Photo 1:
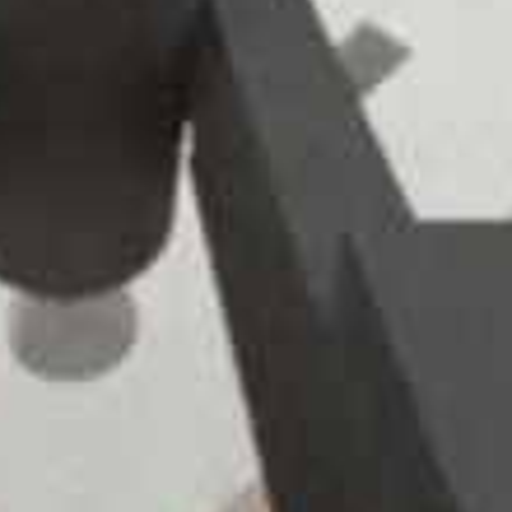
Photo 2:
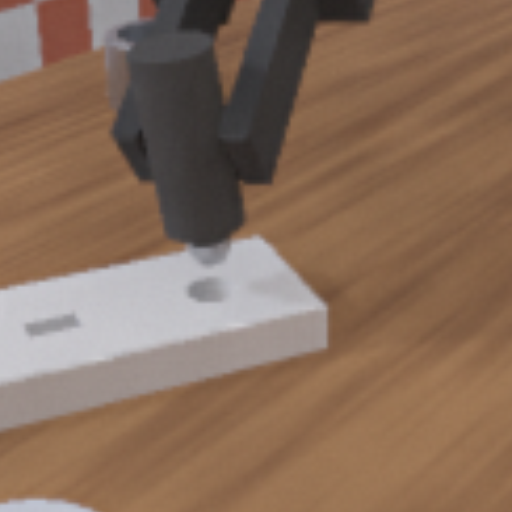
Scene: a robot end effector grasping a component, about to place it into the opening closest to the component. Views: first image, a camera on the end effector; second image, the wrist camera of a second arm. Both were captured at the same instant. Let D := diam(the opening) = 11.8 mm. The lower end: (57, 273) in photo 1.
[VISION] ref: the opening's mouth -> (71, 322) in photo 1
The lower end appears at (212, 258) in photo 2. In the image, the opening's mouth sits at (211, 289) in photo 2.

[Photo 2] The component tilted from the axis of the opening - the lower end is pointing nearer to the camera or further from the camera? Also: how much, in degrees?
1 degree further
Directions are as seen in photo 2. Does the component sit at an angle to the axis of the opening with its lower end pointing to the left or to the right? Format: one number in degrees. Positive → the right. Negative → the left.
8
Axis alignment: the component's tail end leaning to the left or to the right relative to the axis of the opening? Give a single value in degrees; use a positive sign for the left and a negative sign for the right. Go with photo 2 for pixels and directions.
8
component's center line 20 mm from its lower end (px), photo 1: (65, 114)
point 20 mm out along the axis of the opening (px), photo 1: (49, 190)
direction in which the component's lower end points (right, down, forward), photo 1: [0.00, 0.68, 0.73]
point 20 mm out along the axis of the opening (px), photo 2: (208, 211)
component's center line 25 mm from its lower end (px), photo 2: (192, 158)
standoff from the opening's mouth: 8.1 mm
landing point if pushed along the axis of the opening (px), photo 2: (213, 289)
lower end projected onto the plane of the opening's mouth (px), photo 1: (66, 323)
